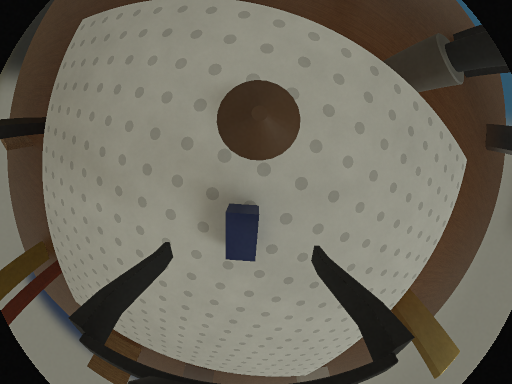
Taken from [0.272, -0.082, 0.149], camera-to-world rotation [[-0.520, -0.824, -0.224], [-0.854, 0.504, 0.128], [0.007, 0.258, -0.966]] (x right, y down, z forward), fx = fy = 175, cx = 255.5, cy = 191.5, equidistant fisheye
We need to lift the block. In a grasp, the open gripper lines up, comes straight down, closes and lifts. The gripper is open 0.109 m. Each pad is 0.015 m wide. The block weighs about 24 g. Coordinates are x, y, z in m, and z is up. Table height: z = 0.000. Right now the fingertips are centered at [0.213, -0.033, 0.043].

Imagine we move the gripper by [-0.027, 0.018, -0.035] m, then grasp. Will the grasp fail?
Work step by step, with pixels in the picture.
Open fingertips: [190, 257] and [296, 260]
Their height above the table: 0.008 m
Way in: clear.
Between the pads: nothing. They close 0.003 m to the side of it.
Answer: Yes

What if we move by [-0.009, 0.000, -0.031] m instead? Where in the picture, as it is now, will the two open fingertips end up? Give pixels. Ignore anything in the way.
[190, 239] and [306, 241]

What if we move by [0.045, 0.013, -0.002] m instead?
[130, 210] and [268, 216]

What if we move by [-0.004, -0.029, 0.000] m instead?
[201, 239] and [346, 238]
